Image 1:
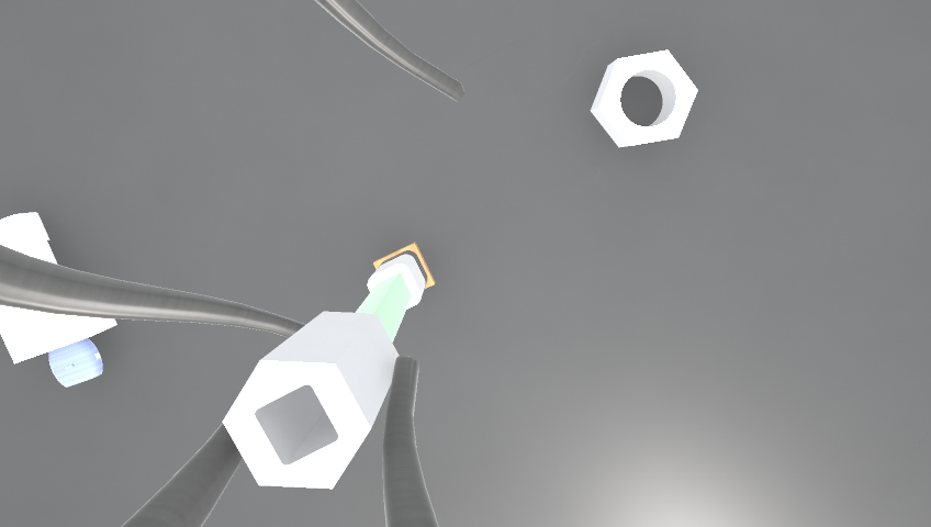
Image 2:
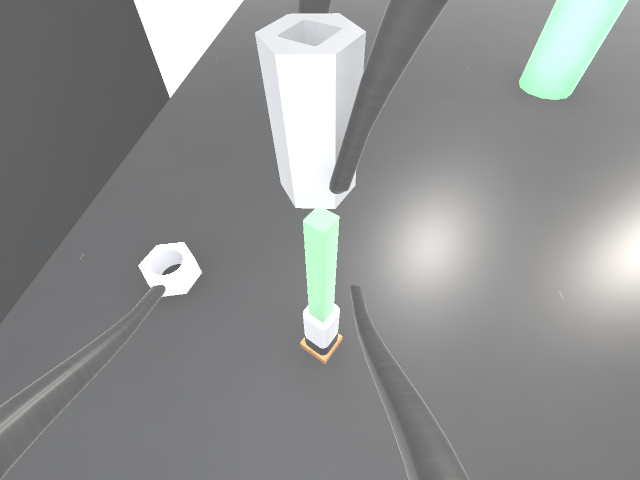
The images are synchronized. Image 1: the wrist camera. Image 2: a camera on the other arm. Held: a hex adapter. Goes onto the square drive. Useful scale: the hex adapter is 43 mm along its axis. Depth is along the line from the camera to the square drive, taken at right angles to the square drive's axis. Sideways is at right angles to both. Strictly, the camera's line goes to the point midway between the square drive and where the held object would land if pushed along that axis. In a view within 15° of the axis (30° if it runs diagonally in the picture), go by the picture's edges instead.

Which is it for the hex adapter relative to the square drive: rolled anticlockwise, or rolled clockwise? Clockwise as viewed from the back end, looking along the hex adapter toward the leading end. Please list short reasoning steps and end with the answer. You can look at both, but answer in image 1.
Across its leading end, its midline runs from [325, 313] to [372, 400]
Matched to the square drive, that would run from [326, 313] to [371, 400]
So it's rolled about 2° anticlockwise
So: Anticlockwise
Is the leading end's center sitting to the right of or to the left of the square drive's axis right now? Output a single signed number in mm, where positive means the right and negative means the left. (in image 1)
-1.2
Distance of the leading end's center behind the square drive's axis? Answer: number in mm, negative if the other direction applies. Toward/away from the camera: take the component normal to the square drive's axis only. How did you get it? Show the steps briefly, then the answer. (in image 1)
Image 1: leading end at [349, 357], square drive at [363, 343]
Image 2: leading end at [317, 185], square drive at [321, 218]
Let g be the gap along the axis, d the offset away from image 1's camera, and s the offset to the right in image 1
s ≈ -1.2 mm
In image 1 it looks 4.0 mm out along the axis: 0.3 g + 0.95 d + 0.01 s = 4.0
In image 2 it looks 10.3 mm out along the axis: 0.68 g - 0.03 d + 0.74 s = 10.3
Solving: g = 16.4 mm, d = -1.0 mm
So: -1.0
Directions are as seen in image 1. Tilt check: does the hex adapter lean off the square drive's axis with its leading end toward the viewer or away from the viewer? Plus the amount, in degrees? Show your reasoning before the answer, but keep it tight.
If it were straight, the hex adapter would be seen about 19° from end-on
It's seen about 17° from end-on
Its back end leans 19 - 17 = 2° toward the viewer, so its leading end points away from the viewer
So: Away, 2°
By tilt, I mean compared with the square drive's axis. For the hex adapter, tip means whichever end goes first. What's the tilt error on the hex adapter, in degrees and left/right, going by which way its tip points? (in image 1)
2° right
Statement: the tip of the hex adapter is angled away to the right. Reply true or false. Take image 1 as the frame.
true
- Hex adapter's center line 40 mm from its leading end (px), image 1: [301, 419]
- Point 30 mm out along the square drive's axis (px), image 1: [340, 383]
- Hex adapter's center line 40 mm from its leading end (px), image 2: [310, 45]
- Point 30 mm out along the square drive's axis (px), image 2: [321, 145]
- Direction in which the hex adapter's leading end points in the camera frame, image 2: [0.03, 0.60, 0.80]
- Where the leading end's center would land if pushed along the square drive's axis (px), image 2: [318, 221]
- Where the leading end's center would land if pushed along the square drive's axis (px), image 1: [360, 337]
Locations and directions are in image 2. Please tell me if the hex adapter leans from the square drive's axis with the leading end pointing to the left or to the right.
Right
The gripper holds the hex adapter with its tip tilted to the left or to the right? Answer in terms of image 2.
The tip is tilted to the right.
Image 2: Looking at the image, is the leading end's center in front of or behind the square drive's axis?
In front
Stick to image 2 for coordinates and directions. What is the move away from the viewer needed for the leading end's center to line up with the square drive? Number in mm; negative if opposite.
+1.2
